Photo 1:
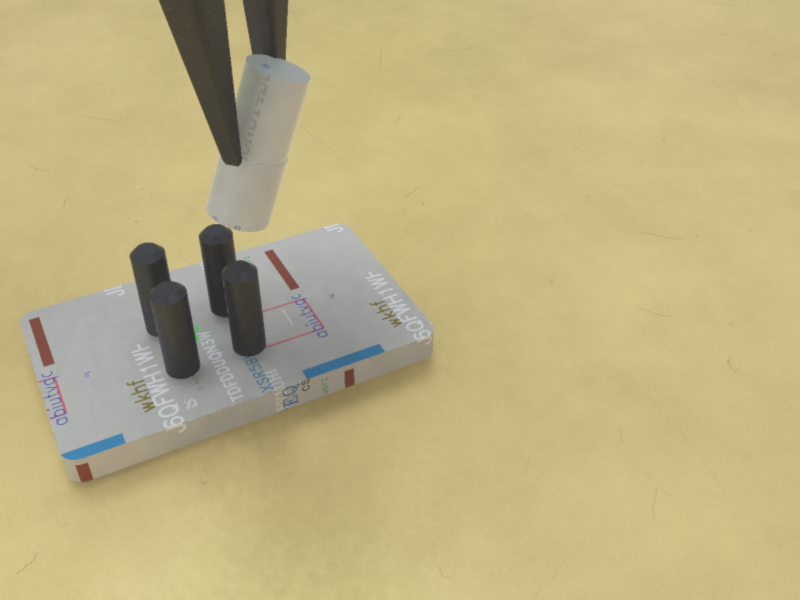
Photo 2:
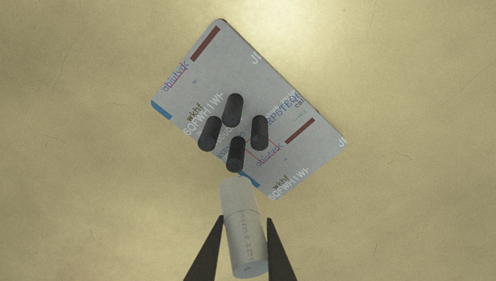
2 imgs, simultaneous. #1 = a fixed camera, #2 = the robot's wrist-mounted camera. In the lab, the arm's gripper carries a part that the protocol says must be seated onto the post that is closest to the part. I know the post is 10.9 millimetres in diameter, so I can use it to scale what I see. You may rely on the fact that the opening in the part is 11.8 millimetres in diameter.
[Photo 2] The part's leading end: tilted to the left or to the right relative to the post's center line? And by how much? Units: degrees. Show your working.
Leading end at [234, 186]
30 mm back along its center line: [245, 236]
If it were straight, that would be at [229, 227]
The difference has a component of 18.0 px to the right
At about 2.14 px/mm, that's 18.0 / 2.14 = 8.4 mm
Its tail end leans asin(8.4 / 30) = 16° that way, so its leading end points to the left
=> 16° left
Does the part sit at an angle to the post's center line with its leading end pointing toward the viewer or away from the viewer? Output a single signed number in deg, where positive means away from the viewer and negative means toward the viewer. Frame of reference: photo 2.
-13
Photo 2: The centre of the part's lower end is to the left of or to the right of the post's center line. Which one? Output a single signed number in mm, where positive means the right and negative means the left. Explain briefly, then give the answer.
Leading end at [234, 186], post at [234, 167]
Gap along the axis ≈ 17.6 mm
Pushed straight on, it lands at [237, 168]
Its miss has a component of 3.1 px to the right
Scale that way ≈ 1.63 px/mm
Offset = 3.1 / 1.63 = 1.9 mm
=> 1.9
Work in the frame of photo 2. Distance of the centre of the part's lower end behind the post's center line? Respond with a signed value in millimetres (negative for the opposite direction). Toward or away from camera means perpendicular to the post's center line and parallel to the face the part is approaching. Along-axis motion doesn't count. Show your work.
Photo 2: leading end at [234, 186], post at [234, 167]
Photo 1: leading end at [237, 215], post at [238, 266]
Let g be the gap along the axis, d the offset away from photo 2's camera, and s the offset to the right in photo 2
s ≈ 1.9 mm
In photo 2 it looks 10.2 mm out along the axis: 0.56 g + 0.83 d - 0.01 s = 10.2
In photo 1 it looks 14.9 mm out along the axis: 0.81 g - 0.38 d + 0.45 s = 14.9
Solving: g = 17.6 mm, d = 0.5 mm
=> 0.5
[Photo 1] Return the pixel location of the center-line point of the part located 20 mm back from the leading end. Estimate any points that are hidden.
[254, 154]
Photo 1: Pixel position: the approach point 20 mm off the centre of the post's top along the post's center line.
[231, 211]
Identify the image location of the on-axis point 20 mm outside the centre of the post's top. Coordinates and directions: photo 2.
[231, 188]
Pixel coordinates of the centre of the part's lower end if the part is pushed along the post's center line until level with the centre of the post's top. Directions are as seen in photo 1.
[243, 263]
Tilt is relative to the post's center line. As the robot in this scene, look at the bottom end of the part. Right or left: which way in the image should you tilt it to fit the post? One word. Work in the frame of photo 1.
right
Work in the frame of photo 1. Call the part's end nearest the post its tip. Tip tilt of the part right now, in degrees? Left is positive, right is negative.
+20°
